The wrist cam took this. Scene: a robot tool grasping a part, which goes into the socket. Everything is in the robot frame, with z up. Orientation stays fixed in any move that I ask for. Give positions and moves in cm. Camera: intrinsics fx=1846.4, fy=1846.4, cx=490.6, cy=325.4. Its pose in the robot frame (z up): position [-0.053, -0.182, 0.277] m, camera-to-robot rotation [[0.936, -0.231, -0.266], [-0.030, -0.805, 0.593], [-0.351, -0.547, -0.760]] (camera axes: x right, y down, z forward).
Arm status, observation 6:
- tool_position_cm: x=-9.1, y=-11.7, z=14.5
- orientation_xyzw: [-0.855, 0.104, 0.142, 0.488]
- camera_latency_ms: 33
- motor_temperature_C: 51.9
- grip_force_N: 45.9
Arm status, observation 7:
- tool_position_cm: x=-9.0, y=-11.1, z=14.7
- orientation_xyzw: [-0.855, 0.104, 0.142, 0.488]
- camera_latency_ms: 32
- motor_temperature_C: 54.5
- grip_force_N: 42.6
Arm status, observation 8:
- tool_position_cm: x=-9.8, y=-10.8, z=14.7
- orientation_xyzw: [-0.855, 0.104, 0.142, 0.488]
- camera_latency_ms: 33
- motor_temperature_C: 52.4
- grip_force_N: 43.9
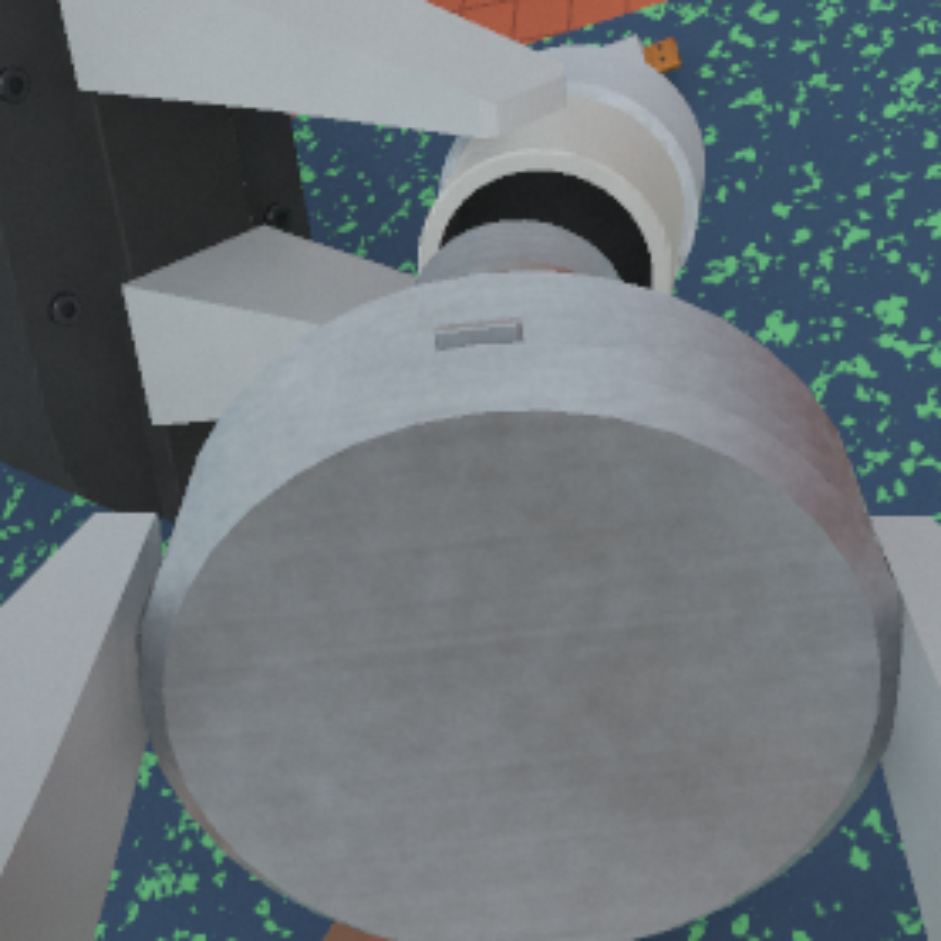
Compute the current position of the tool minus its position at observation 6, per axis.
x=-0.7, y=0.9, z=0.2
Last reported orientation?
[-0.855, 0.104, 0.142, 0.488]
